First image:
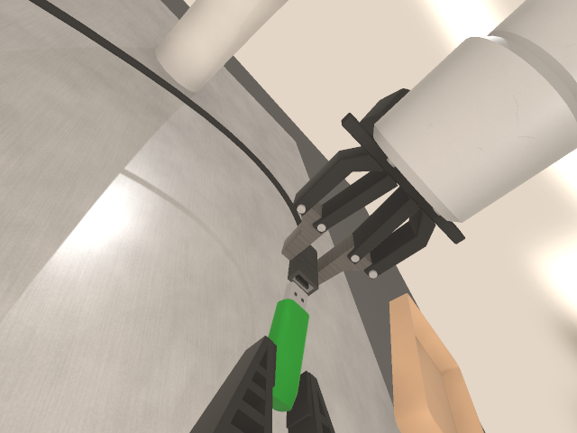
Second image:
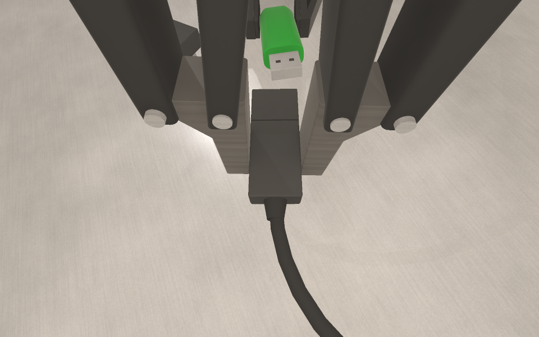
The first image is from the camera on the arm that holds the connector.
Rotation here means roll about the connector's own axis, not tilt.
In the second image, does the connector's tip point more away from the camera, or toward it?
toward
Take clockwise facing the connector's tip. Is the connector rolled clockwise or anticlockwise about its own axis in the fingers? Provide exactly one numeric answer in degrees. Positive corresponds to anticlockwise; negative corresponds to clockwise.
4
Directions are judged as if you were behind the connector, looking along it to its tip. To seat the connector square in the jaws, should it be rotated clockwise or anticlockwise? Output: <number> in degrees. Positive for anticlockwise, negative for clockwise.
4
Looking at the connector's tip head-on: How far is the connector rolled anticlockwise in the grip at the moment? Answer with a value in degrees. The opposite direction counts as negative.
4
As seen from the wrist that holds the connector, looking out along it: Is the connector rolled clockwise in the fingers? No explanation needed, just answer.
yes
